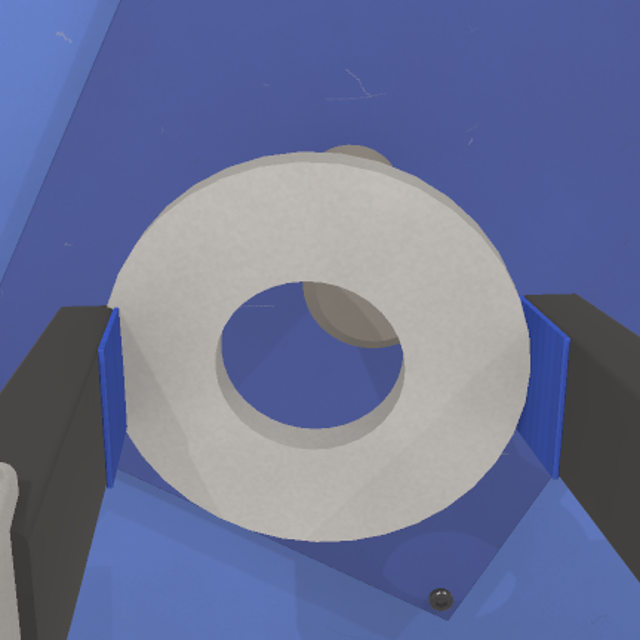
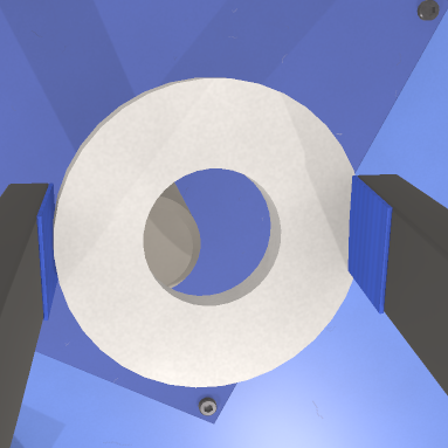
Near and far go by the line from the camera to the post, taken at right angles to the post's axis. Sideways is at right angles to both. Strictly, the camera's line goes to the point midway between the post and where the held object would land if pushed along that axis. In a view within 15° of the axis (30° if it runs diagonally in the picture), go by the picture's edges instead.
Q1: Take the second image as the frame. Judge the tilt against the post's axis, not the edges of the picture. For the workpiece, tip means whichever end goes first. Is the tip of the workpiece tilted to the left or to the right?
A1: The tip is tilted to the left.
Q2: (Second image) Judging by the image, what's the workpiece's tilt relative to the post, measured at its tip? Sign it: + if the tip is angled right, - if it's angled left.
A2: -6°
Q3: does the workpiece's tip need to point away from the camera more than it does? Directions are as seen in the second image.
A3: no
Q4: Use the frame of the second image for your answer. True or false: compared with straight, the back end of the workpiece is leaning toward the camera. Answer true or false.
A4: true
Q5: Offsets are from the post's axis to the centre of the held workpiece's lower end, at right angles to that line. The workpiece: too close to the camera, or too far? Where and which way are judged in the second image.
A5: Too close
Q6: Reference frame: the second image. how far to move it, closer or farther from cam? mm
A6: farther, 2.7 mm
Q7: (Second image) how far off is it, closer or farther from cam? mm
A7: closer, 2.7 mm
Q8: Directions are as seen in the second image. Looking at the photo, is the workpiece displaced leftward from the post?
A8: No
